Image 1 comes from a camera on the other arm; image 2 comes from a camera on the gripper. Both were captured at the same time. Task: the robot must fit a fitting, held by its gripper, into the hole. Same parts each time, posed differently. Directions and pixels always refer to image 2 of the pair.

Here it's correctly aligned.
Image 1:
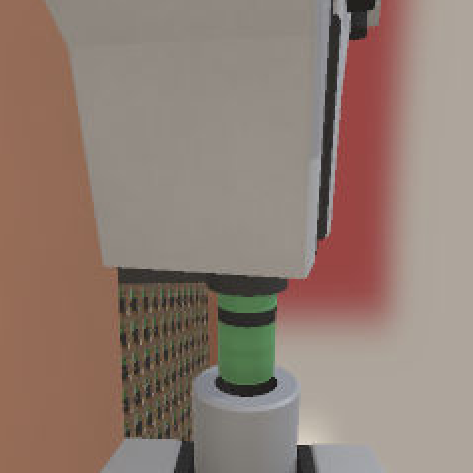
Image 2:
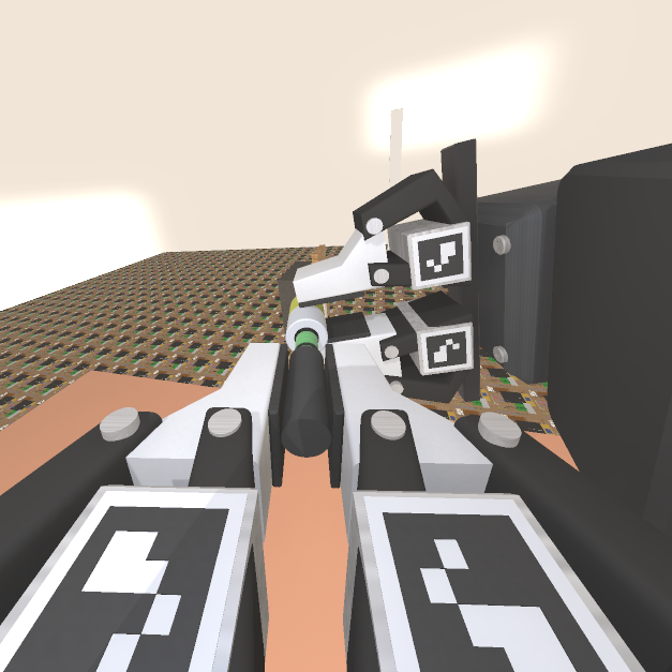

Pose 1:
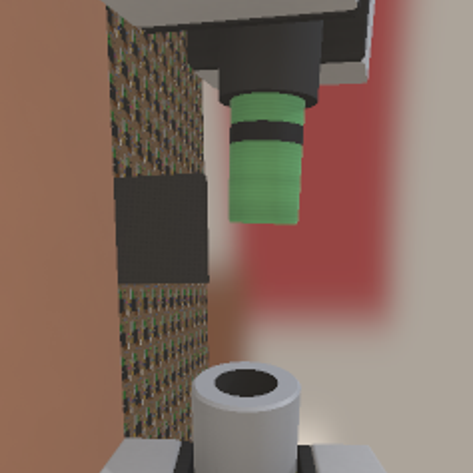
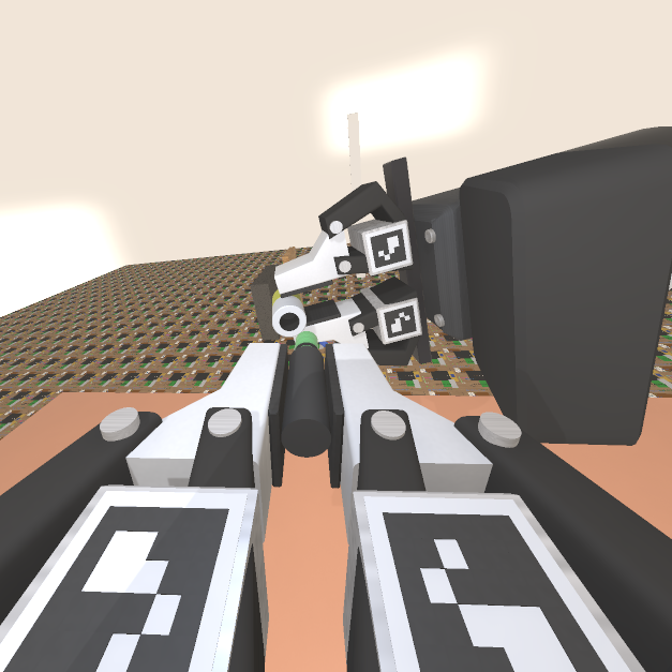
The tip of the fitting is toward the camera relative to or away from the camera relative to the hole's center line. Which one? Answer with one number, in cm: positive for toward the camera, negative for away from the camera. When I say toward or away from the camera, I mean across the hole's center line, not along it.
0.20
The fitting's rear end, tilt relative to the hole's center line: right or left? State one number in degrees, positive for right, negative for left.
-7
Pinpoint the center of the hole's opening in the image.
(289, 322)
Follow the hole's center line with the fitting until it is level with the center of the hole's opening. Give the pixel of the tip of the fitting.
(300, 315)
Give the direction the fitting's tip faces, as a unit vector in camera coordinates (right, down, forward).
[0.03, -0.32, 0.95]

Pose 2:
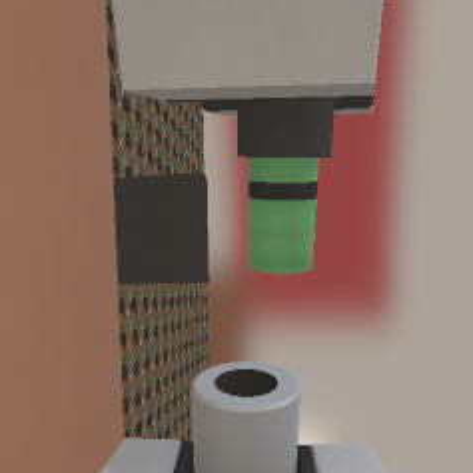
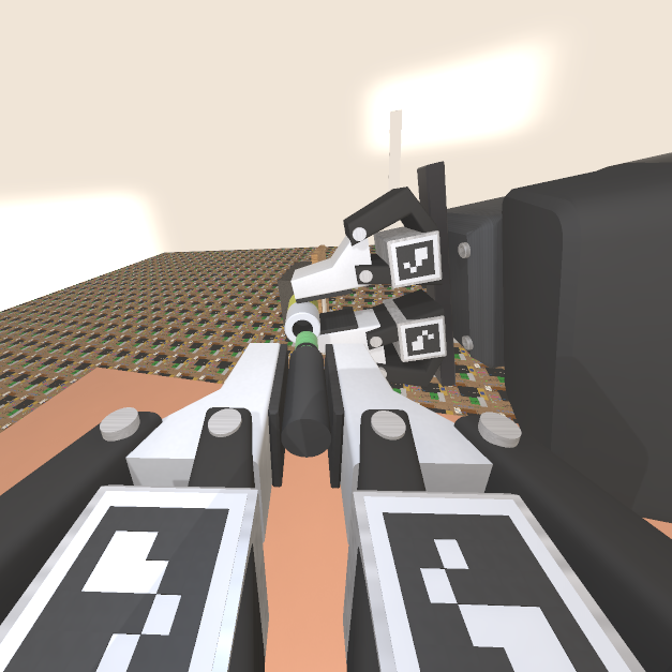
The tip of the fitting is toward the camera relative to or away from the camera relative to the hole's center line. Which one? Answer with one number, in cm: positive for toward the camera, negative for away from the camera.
0.38
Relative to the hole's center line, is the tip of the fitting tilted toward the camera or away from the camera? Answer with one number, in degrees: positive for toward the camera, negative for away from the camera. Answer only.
0
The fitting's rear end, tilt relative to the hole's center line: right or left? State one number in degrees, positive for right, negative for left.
0
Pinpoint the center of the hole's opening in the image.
(302, 329)
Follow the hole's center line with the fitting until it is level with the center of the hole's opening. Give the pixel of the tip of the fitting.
(306, 319)
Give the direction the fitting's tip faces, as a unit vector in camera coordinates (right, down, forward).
[0.03, -0.32, 0.95]

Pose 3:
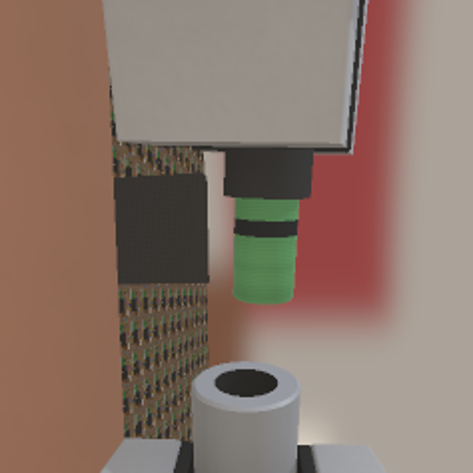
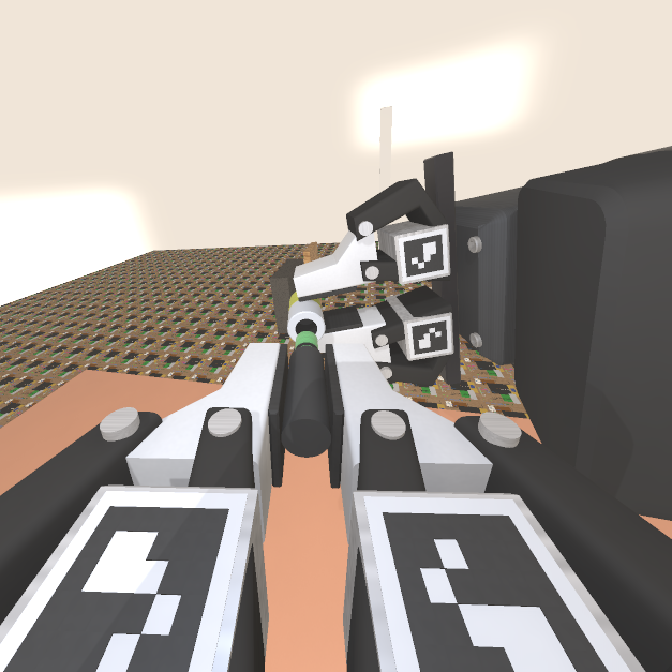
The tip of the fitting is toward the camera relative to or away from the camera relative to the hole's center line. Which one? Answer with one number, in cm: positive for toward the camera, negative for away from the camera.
0.18
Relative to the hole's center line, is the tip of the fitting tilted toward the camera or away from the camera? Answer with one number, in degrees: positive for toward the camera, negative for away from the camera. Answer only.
-1
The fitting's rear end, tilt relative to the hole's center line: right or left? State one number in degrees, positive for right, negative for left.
-2
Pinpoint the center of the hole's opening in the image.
(306, 329)
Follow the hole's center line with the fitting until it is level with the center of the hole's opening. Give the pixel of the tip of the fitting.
(305, 324)
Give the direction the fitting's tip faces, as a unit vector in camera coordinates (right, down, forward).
[0.03, -0.32, 0.95]

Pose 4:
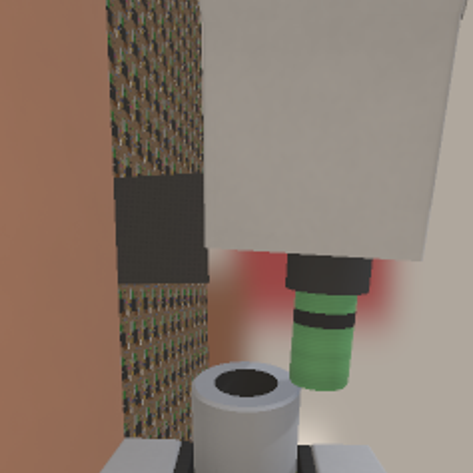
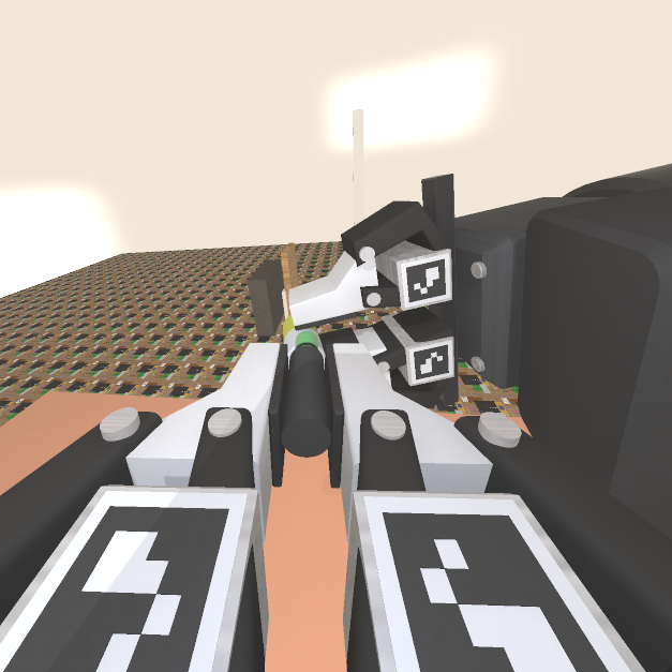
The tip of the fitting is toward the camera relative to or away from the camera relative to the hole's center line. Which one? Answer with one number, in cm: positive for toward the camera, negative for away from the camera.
0.84
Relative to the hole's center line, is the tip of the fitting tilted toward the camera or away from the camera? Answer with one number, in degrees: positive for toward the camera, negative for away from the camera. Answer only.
-2
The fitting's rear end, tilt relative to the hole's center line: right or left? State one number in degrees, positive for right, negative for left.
-7
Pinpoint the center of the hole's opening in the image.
(305, 361)
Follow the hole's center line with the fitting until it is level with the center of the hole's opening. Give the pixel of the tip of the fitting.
(306, 338)
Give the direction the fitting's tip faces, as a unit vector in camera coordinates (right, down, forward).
[0.03, -0.32, 0.95]

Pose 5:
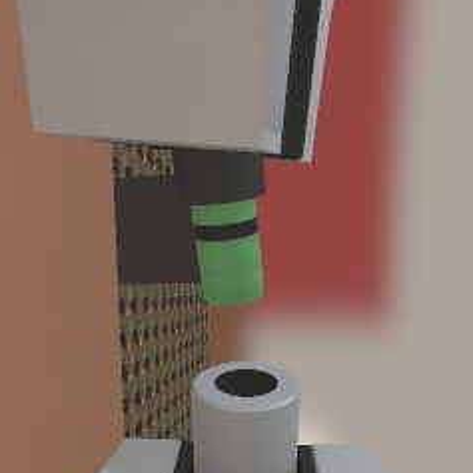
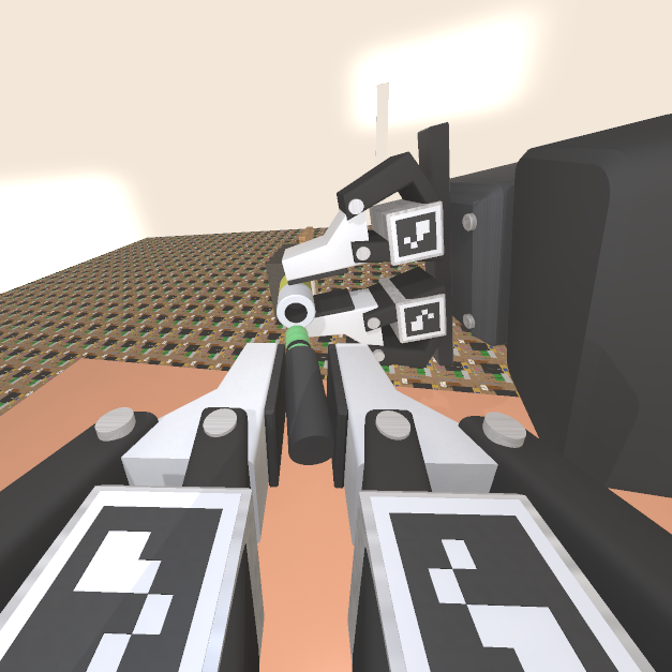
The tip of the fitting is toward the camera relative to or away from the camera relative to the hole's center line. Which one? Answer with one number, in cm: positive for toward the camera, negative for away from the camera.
-0.15
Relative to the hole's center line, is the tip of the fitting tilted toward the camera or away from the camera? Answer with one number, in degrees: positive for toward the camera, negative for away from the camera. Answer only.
6
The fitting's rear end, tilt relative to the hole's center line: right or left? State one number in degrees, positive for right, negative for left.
4
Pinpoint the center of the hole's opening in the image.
(296, 313)
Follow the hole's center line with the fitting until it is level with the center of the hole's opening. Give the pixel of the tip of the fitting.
(296, 316)
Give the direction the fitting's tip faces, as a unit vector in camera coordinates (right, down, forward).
[-0.10, -0.47, 0.88]
